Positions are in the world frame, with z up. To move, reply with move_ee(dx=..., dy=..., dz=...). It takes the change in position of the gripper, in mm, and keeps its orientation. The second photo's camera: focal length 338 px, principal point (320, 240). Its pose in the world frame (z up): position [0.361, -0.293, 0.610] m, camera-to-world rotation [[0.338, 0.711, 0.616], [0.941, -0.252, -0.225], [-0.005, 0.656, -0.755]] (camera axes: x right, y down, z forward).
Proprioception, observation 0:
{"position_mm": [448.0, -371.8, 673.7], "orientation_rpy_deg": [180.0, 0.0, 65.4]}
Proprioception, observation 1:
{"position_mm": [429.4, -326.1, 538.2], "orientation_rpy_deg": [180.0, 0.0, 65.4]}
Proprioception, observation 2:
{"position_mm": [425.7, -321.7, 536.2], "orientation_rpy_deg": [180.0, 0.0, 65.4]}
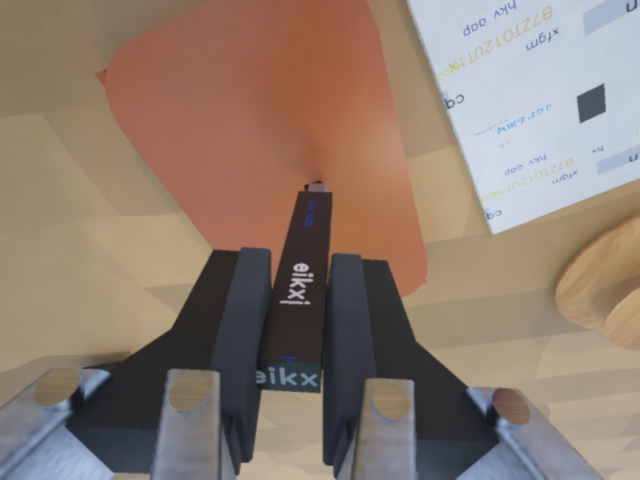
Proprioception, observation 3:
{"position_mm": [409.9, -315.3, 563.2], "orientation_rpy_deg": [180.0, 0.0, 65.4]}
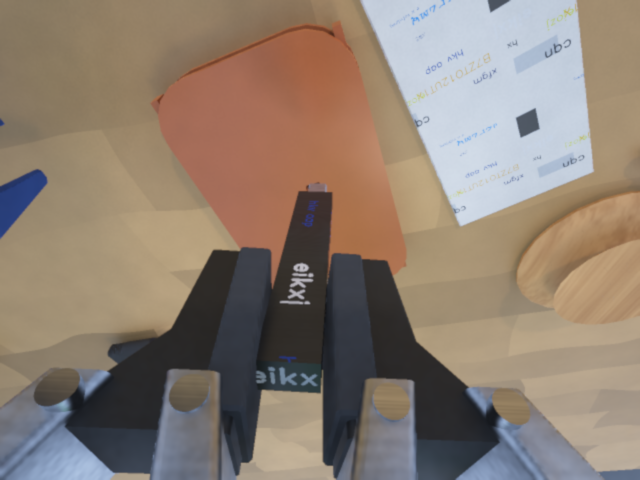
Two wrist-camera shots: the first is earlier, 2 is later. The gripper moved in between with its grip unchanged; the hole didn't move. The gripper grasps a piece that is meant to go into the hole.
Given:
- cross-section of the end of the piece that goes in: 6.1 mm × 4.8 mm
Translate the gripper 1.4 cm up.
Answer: move_ee(dx=0.0, dy=0.0, dz=14.0)
